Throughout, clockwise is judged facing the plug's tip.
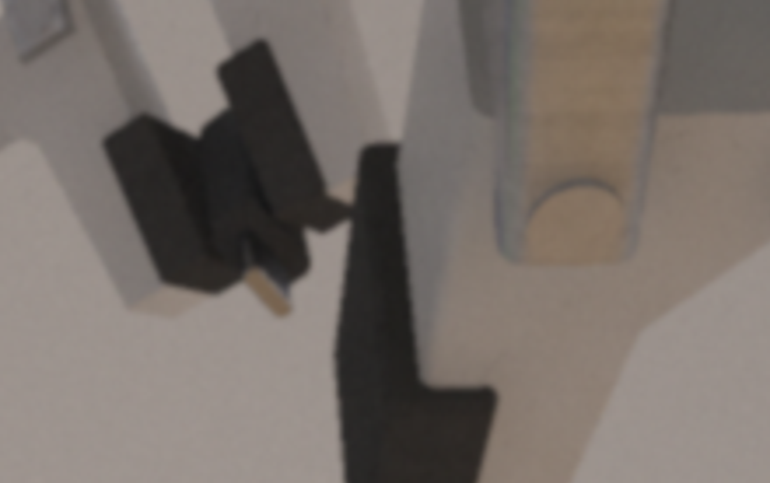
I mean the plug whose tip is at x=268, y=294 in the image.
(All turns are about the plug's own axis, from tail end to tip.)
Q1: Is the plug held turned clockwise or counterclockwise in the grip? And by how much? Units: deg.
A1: Counterclockwise, 6 degrees
